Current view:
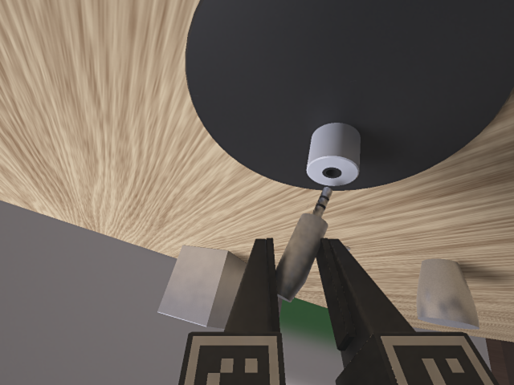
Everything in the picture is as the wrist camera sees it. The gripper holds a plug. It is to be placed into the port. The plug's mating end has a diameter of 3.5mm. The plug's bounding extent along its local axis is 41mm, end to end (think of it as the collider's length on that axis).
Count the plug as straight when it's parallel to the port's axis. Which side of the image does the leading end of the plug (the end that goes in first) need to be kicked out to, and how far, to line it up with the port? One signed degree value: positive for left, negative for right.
14°
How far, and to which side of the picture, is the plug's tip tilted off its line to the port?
14° to the right
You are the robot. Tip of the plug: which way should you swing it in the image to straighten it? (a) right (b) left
b
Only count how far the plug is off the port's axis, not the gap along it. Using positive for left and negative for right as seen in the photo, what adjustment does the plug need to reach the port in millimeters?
-0.6 mm
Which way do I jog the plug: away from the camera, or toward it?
toward
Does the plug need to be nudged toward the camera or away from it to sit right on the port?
Toward it
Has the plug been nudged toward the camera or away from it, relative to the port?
Away from it
